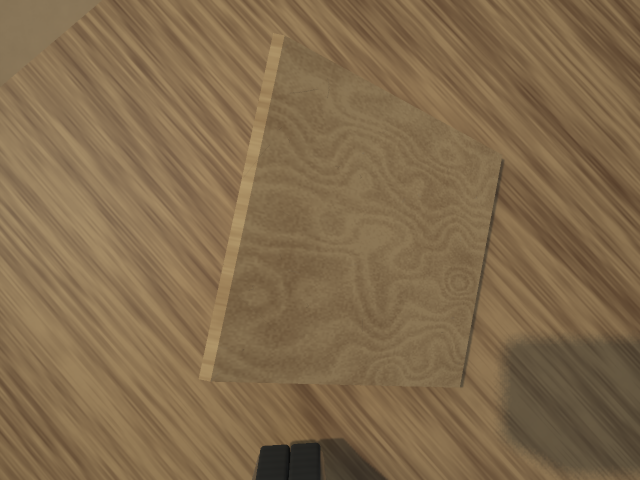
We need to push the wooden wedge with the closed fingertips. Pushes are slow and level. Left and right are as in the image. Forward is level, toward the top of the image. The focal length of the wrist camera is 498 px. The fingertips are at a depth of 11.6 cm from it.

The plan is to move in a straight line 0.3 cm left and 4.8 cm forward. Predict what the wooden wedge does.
It slides, and turns clockwise by about 20° (seen from above).
